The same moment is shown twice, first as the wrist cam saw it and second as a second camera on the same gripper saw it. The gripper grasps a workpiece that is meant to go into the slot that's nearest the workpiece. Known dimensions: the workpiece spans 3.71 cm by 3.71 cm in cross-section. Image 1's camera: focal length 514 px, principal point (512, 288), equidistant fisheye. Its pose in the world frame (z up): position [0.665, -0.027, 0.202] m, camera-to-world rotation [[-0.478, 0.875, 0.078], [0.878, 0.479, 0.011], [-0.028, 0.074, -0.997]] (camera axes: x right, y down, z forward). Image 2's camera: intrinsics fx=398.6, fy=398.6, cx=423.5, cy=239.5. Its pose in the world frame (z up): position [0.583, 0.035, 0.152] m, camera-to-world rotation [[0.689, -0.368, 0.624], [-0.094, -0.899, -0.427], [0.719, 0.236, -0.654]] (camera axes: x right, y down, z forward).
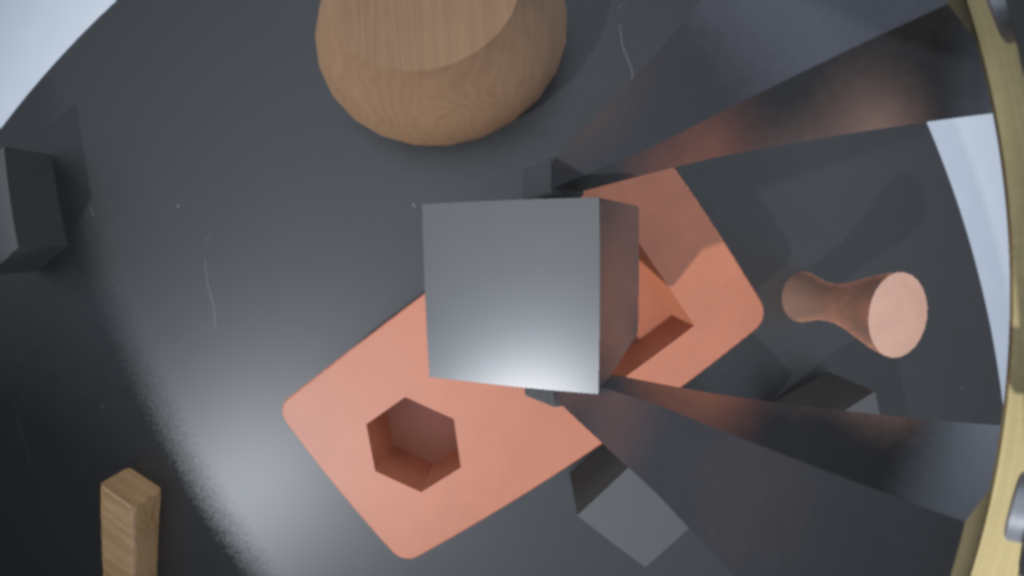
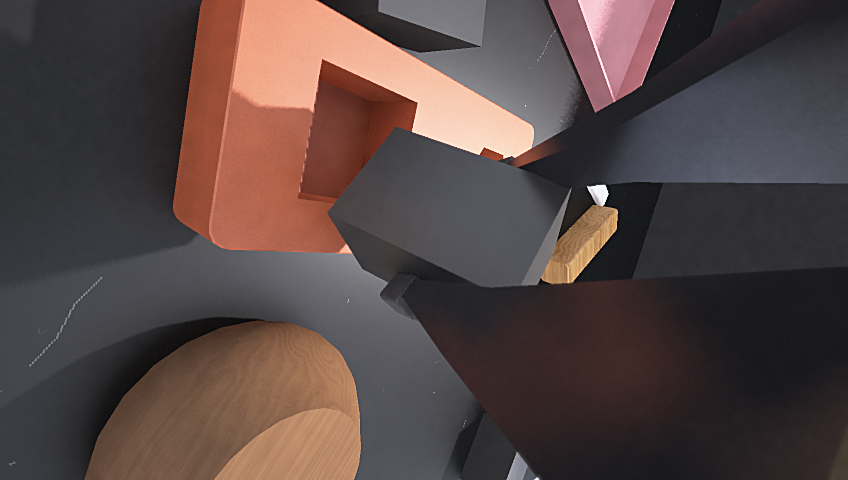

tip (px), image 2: (378, 202)

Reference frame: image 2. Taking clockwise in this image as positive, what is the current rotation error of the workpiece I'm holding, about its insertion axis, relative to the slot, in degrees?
+36°

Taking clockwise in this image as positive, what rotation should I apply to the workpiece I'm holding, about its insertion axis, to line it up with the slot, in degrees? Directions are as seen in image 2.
-36°
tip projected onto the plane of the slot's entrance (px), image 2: (354, 195)
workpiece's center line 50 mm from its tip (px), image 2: (512, 261)
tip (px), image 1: (577, 268)
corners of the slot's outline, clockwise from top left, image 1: (512, 297), (621, 218), (694, 325), (589, 402)

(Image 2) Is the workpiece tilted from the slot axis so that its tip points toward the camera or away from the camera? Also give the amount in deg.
toward, 18°
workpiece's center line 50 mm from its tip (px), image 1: (520, 290)

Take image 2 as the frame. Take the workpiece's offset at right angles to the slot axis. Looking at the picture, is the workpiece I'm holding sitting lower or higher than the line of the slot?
lower

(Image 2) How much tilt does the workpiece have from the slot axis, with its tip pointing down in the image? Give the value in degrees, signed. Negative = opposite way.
-9

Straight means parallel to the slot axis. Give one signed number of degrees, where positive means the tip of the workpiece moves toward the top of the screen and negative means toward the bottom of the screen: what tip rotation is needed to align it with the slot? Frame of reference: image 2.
-9
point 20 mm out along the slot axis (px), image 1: (616, 320)
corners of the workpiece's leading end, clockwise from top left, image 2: (396, 126), (414, 194), (362, 269), (326, 212)
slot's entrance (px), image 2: (363, 146)
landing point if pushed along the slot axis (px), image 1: (573, 267)
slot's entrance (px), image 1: (605, 312)

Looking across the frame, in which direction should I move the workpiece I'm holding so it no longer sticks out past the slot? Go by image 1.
To the right.

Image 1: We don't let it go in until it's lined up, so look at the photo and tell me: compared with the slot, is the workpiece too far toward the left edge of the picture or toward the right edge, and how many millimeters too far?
Toward the left edge, 11 mm
